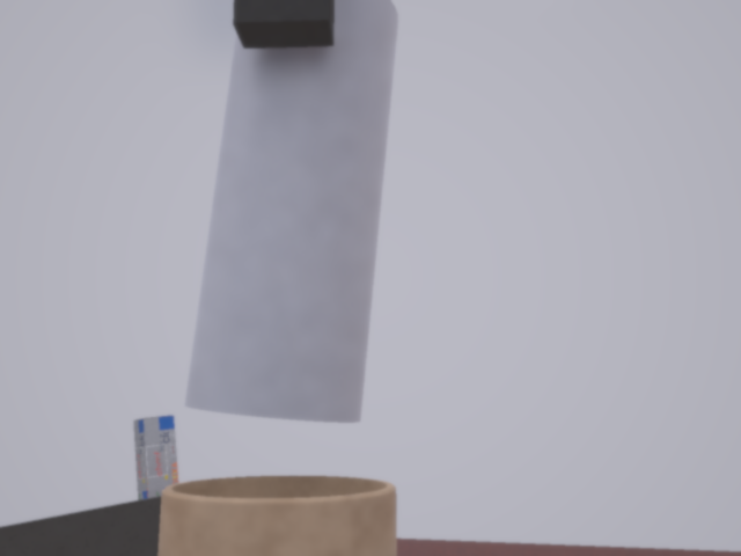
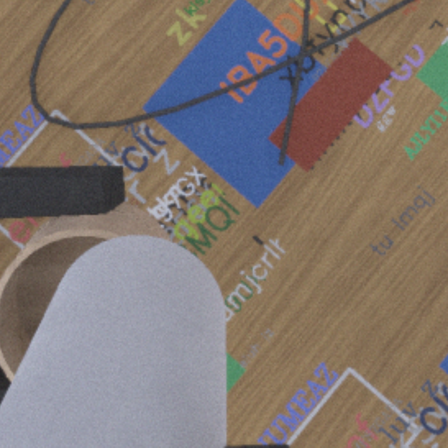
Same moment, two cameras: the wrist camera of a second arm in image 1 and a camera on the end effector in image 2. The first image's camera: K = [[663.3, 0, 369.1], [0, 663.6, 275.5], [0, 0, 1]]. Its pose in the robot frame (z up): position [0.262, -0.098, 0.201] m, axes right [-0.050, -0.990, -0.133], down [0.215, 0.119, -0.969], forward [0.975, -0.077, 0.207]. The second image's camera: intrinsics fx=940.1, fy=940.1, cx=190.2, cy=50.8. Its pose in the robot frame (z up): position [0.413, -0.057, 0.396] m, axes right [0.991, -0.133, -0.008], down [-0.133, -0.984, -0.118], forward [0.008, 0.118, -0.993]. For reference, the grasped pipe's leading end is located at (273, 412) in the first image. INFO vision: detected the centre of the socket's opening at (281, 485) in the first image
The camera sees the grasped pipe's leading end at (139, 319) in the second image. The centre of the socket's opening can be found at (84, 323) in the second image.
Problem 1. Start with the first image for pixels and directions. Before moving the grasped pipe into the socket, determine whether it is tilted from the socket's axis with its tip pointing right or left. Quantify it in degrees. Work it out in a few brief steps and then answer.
Tip at (273, 412)
50 mm back along its center line: (301, 171)
If it were straight, that would be at (280, 173)
The difference has a component of 21.0 px right
At about 4.75 px/mm, that's 21.0 / 4.75 = 4.4 mm
Its back end leans asin(4.4 / 50) = 5° that way, so its tip points left
So: 5° left
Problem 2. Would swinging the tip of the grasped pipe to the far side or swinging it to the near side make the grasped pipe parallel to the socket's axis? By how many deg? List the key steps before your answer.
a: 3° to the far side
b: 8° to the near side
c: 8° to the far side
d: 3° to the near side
Tip at (273, 412)
50 mm back along its center line: (301, 171)
If it were straight, that would be at (280, 173)
The difference has a component of 4.4 px to the near side
At about 1.67 px/mm, that's 4.4 / 1.67 = 2.6 mm
Its back end leans asin(2.6 / 50) = 3° that way, so its tip points to the far side
So: d
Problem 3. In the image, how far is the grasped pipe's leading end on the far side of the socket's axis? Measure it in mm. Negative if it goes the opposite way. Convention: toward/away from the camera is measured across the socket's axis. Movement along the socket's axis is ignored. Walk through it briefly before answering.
The first image: tip at (273, 412), socket at (281, 485)
The second image: tip at (139, 319), socket at (84, 323)
Let g be the gap along the axis, d the offset away from the first image's camera, and s the offset to the right in the first image
s ≈ -1.8 mm
In the first image it looks 13.7 mm out along the axis: 0.99 g + 0.1 d = 13.7
In the second image it looks 9.9 mm across the axis (right is positive): 0.83 d + 0.55 s = 9.9
Solving: g = 12.5 mm, d = 13.1 mm
So: 13.1
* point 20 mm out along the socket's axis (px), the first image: (284, 370)
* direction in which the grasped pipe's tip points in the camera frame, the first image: [-0.09, 0.98, -0.16]
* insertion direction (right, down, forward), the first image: [0.00, 0.98, -0.20]
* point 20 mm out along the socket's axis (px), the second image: (71, 355)
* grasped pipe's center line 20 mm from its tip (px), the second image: (128, 364)
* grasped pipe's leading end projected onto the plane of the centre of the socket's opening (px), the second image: (142, 301)
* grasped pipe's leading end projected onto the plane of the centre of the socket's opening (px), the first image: (272, 478)
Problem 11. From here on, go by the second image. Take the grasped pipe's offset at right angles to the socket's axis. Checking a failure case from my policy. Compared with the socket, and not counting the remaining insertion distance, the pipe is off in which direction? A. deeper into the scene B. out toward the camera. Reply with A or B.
B
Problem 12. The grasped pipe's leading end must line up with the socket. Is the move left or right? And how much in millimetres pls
10.6 mm left
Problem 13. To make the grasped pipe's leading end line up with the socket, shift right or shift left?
left
